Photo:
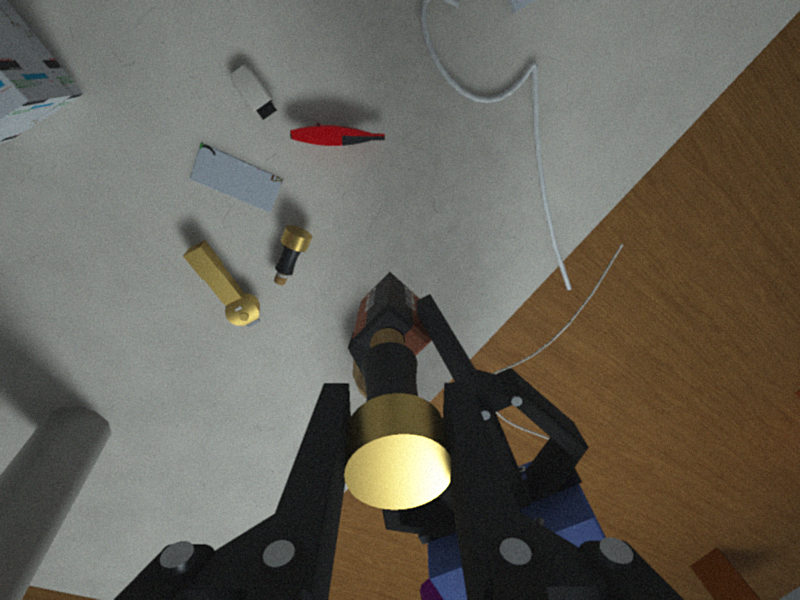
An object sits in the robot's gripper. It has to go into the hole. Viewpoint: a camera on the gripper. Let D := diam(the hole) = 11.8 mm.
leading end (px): (387, 341)
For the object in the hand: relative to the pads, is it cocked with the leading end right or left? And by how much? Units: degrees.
4° left
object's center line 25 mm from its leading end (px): (391, 390)
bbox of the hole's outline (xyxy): [375, 327, 404, 353]
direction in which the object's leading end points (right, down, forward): [-0.08, -0.48, 0.87]
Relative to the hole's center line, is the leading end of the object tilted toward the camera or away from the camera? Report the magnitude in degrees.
8° toward
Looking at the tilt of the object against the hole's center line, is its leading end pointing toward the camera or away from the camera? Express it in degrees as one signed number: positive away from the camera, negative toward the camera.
-8
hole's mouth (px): (389, 340)
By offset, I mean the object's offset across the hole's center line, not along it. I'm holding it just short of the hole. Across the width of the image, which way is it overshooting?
To the left.
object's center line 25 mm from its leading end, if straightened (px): (385, 379)
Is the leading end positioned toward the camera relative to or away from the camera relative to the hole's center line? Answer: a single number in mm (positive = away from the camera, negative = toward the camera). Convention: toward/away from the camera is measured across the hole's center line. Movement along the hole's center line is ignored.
-12.8
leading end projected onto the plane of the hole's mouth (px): (388, 311)
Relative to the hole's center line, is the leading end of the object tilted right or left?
left
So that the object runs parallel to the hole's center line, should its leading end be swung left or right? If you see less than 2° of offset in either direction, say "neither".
right
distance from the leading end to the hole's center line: 12.8 mm
